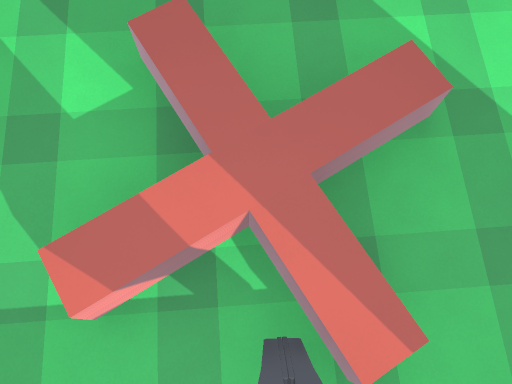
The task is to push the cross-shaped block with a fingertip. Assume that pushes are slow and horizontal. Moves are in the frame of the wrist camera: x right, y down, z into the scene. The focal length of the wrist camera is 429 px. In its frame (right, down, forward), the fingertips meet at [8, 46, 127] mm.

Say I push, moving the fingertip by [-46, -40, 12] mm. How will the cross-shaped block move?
It slides, and turns clockwise by about 20° (seen from above).

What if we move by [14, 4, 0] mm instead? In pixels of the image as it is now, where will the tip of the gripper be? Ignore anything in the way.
[328, 358]

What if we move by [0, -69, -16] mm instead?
[285, 102]

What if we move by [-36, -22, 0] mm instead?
[158, 272]

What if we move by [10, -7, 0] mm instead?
[316, 322]

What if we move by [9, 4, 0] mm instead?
[311, 358]

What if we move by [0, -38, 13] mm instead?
[279, 215]

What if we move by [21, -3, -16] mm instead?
[364, 358]
